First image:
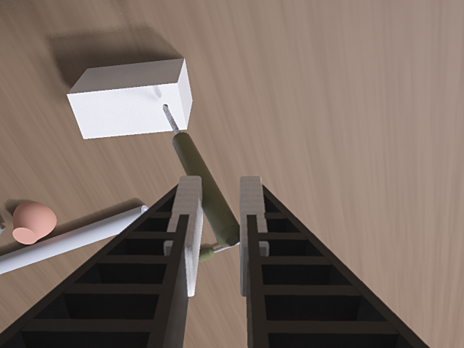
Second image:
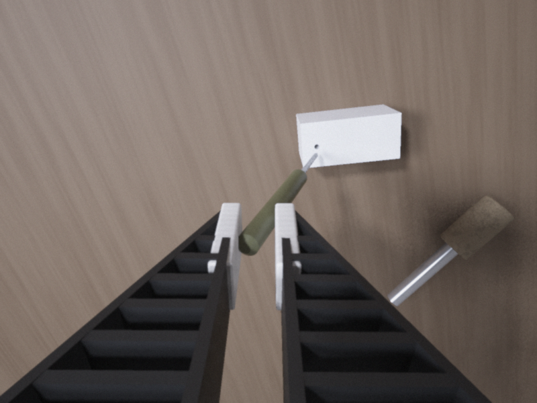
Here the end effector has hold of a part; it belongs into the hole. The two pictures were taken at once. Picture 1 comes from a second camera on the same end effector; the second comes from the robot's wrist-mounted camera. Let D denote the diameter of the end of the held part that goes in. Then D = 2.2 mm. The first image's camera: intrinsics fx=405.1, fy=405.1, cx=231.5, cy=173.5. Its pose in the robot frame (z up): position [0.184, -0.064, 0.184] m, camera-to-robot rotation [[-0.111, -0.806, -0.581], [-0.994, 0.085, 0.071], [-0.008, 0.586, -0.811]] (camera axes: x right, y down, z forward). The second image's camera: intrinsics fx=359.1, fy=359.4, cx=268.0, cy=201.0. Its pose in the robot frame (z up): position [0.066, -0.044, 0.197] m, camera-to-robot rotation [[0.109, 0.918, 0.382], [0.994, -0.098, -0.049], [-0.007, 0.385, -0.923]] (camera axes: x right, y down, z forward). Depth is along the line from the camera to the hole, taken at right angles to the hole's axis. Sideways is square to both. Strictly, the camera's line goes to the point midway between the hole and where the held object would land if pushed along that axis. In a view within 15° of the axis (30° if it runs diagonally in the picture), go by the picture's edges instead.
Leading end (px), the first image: (163, 105)
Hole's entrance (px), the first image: (165, 106)
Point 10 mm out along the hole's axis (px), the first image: (161, 117)
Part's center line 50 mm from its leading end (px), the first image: (194, 165)
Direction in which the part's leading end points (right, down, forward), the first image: [-0.33, -0.51, 0.79]
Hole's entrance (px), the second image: (316, 146)
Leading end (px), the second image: (317, 153)
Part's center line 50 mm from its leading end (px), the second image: (285, 194)
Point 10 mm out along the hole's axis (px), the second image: (319, 152)
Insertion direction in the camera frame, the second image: [0.01, -0.39, 0.92]
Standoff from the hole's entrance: 0.003 m
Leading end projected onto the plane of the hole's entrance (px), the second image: (316, 151)
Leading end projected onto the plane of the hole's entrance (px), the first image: (165, 101)
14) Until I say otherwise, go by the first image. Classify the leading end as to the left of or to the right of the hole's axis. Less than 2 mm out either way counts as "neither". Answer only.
neither
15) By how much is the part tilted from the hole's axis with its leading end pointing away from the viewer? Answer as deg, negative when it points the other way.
+10.0
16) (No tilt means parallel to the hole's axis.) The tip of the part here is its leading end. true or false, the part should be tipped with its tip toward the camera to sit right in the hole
true
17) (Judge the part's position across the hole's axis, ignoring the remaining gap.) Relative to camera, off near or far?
Near
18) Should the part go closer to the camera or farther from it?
Farther
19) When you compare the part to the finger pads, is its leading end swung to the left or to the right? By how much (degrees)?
Left, 19.4°
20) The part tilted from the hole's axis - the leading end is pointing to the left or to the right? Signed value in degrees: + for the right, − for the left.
-17.0
